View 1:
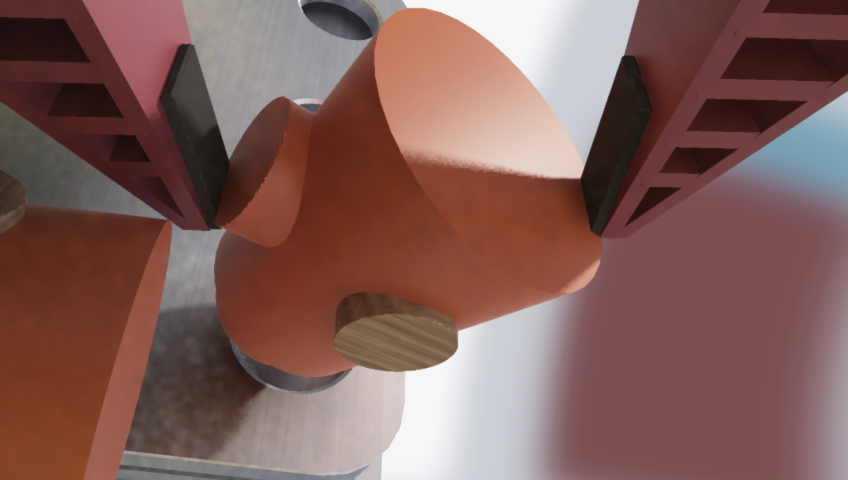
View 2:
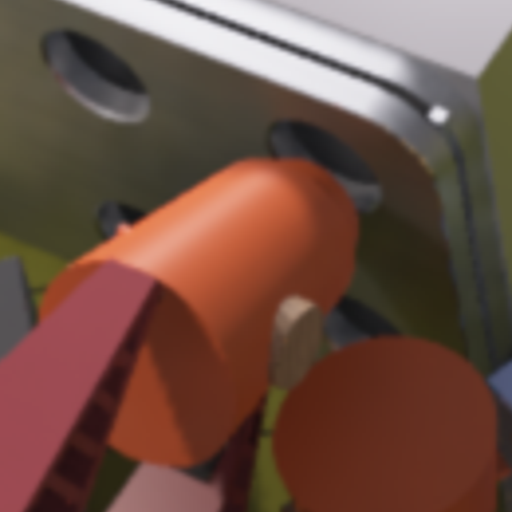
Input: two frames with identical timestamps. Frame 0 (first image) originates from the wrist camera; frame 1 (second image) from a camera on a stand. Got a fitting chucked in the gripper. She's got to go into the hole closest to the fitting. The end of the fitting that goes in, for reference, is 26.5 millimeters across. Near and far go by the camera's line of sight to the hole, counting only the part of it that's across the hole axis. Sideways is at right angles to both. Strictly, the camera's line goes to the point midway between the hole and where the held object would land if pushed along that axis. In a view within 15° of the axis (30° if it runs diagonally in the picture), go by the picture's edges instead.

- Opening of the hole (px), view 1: x=298, y=330
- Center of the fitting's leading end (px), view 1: x=272, y=307
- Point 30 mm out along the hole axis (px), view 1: x=334, y=257
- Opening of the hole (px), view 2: x=322, y=166
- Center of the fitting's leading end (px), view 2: x=308, y=210
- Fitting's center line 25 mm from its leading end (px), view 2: x=244, y=268
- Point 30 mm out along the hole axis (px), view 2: x=248, y=270
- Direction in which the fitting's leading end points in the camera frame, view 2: [0.46, -0.38, 0.80]
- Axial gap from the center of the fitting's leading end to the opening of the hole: 7.2 mm
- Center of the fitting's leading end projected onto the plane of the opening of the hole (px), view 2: x=326, y=186
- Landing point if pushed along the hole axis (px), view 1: x=266, y=323

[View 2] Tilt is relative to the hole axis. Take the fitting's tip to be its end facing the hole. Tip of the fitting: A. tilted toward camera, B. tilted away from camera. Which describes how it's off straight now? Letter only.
B

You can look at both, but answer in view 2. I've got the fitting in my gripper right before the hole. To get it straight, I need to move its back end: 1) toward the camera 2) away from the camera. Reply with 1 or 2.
2

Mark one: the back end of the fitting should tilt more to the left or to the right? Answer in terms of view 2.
right

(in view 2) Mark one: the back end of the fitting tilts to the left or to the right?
left

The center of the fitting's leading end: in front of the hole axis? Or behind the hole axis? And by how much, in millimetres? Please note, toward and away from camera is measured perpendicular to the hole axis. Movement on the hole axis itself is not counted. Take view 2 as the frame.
Behind, 6.3 mm

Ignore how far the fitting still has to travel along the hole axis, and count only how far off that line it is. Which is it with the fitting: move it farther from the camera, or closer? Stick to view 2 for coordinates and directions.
Move it closer to the camera, 6.3 mm.

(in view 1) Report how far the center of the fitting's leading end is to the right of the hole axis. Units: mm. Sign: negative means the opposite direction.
-6.8

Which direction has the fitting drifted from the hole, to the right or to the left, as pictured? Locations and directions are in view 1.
It has drifted to the left.

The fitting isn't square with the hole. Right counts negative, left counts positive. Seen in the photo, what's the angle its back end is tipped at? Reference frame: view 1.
-19°
